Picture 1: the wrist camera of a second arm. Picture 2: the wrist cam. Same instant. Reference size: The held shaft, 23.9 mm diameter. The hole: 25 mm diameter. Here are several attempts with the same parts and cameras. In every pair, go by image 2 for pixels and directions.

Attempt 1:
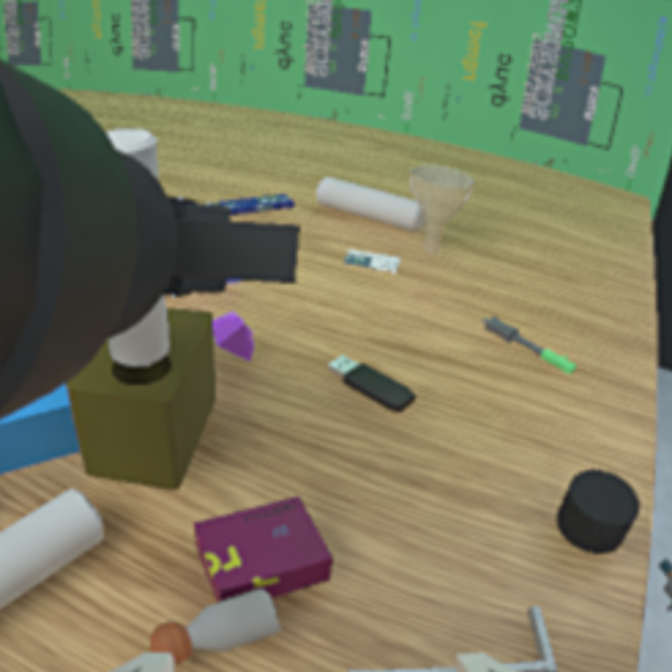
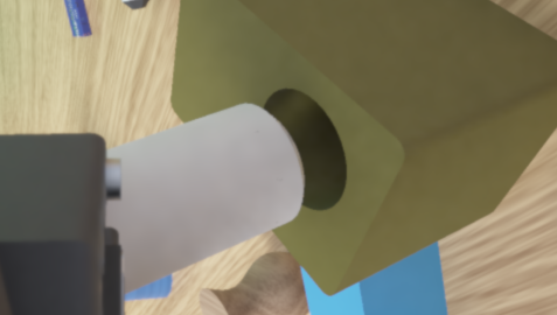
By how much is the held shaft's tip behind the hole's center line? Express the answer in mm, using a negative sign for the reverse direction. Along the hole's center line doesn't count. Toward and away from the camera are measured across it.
+0.1
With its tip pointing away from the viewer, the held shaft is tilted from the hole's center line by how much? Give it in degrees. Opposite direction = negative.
0
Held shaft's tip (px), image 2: (269, 160)
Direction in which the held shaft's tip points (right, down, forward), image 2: [0.88, -0.31, 0.36]
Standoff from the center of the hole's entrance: 7.3 mm

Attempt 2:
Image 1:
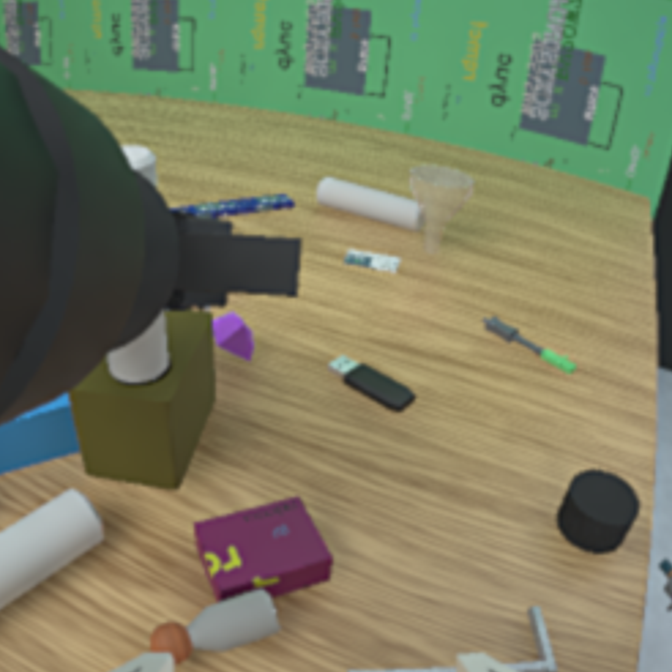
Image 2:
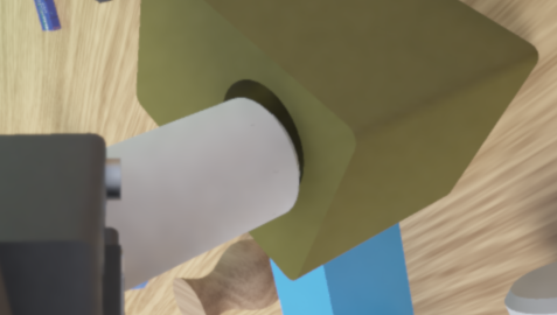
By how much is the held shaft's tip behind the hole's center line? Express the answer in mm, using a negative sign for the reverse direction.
-2.7
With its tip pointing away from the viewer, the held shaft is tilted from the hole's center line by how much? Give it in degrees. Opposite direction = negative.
0
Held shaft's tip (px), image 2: (263, 153)
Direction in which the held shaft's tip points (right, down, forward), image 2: [0.86, -0.34, 0.39]
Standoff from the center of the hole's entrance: 2.3 mm
